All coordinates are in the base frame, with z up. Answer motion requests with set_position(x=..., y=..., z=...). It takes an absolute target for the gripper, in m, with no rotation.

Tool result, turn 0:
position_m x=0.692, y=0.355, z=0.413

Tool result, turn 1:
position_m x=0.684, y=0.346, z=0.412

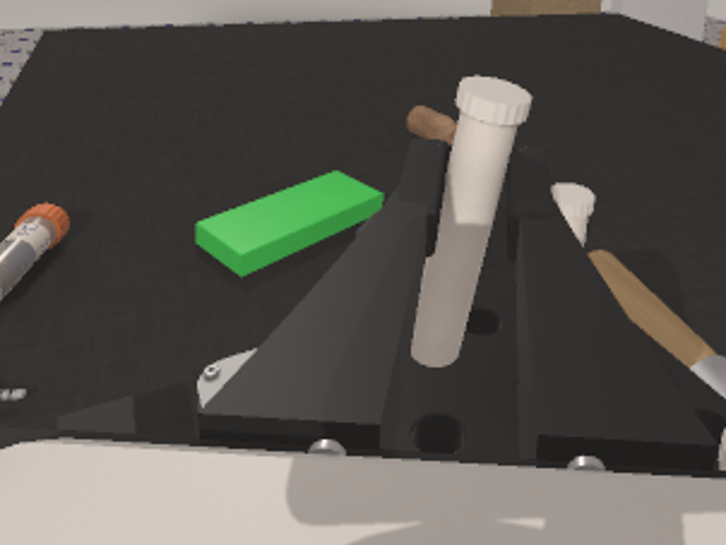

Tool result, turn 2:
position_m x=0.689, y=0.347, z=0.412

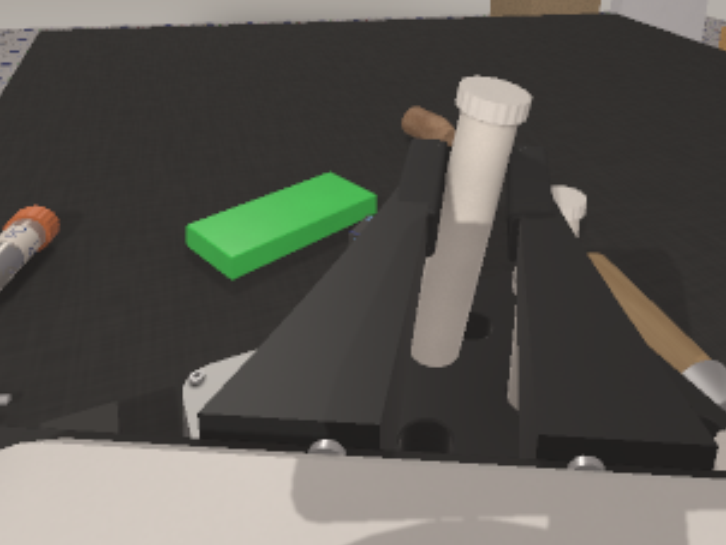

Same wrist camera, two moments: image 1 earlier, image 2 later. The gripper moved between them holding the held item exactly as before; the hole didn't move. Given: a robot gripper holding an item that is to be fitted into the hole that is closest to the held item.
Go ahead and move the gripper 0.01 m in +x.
set_position(x=0.699, y=0.347, z=0.412)
